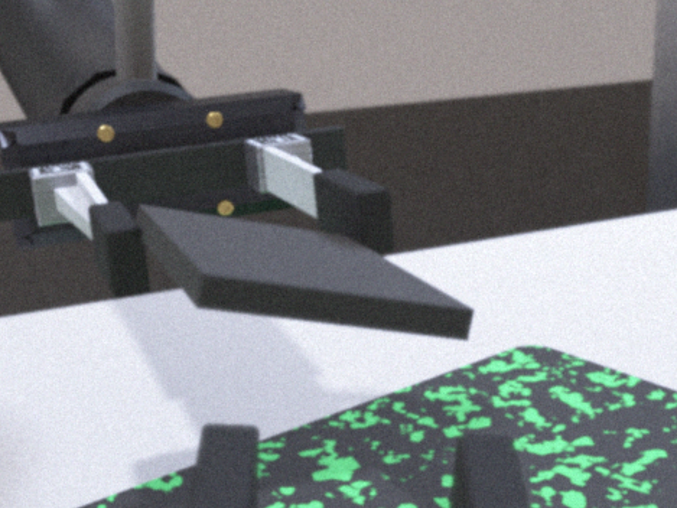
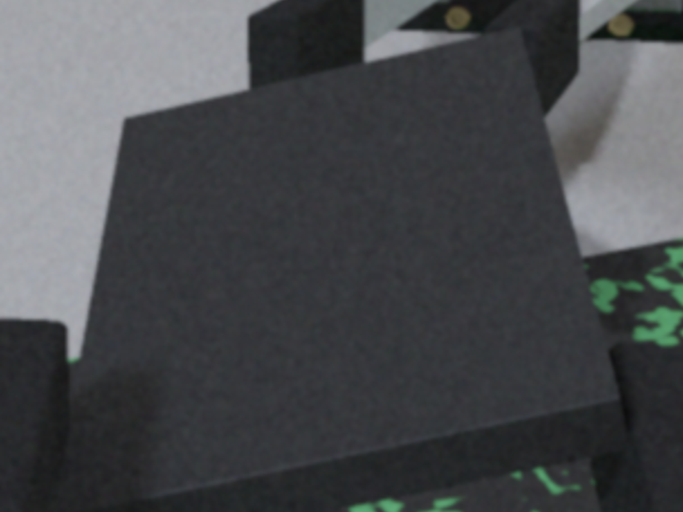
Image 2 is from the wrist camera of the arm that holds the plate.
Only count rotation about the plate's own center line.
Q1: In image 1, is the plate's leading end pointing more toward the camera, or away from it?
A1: toward
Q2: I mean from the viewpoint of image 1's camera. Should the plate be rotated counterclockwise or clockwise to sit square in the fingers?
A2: counterclockwise
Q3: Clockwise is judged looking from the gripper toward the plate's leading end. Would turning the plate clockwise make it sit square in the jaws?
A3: yes
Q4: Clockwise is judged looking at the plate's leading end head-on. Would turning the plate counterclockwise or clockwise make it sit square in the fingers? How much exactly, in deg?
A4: counterclockwise, 18°
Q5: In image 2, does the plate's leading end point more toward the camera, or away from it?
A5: away
